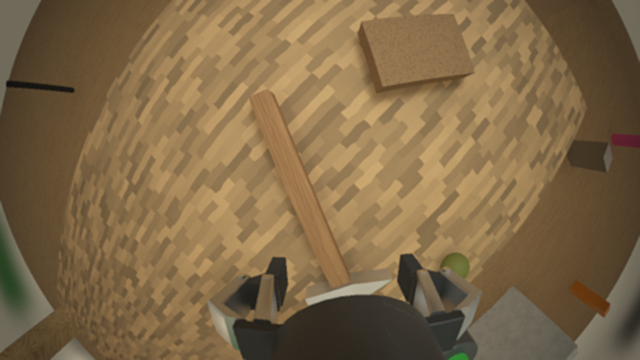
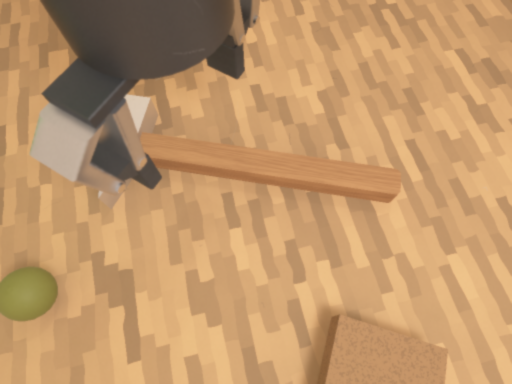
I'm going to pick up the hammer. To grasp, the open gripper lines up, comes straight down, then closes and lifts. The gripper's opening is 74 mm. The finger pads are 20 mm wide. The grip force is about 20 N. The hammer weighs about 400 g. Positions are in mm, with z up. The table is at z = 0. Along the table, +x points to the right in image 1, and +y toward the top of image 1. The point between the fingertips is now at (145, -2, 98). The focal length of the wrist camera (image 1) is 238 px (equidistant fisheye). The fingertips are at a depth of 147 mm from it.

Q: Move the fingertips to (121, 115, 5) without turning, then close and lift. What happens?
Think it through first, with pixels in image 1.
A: Open fingertips: (275, 107) and (351, 105)
Their height above the table: 5 mm
Way in: a finger hits the hammer at (272, 95).
Answer: A finger hits the hammer on the way in.

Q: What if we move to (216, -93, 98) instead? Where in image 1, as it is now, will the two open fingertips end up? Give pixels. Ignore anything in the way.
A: (377, 355) and (454, 342)

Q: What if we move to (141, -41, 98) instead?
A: (284, 314) and (385, 312)

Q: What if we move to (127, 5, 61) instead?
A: (271, 238) and (364, 238)

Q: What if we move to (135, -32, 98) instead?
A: (275, 304) and (379, 303)

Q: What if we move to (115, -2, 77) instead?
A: (253, 254) and (351, 255)

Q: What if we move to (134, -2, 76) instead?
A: (277, 255) and (376, 254)

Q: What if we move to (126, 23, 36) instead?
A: (275, 209) and (359, 208)

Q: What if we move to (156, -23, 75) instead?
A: (306, 279) and (399, 275)
